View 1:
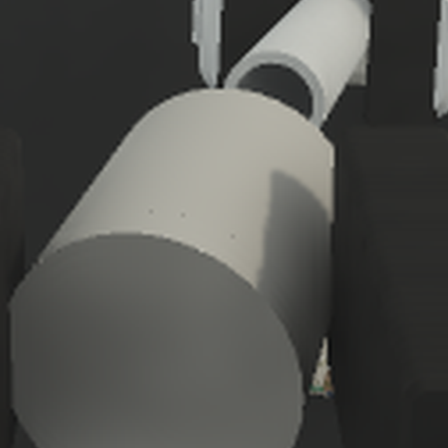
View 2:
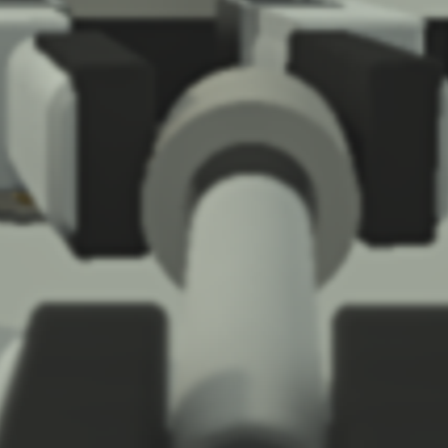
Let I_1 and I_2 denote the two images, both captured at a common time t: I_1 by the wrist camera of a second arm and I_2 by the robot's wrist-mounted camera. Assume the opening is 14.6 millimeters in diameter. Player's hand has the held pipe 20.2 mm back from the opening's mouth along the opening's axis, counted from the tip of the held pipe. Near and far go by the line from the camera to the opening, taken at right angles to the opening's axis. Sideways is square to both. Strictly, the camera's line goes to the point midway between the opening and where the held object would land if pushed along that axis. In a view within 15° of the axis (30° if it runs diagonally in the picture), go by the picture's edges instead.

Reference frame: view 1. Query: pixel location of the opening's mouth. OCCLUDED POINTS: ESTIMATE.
(231, 205)

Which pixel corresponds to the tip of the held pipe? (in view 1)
(273, 102)

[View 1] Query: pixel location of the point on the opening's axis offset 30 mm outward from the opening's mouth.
(289, 88)

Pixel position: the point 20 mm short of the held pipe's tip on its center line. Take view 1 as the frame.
(303, 63)

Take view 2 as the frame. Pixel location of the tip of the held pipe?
(250, 231)

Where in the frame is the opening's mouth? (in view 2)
(250, 208)

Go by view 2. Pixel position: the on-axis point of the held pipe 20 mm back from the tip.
(250, 318)

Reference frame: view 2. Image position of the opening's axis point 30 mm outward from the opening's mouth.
(250, 279)

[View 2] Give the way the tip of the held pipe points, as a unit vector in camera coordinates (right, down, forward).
[0.00, -0.29, 0.96]

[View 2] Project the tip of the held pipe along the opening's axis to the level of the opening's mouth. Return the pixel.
(251, 189)

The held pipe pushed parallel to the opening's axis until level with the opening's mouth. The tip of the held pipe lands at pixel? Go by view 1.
(231, 184)

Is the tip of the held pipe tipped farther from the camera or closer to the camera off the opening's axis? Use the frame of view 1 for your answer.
closer

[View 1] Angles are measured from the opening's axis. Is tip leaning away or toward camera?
toward

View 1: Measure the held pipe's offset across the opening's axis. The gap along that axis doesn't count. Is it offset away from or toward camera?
Toward
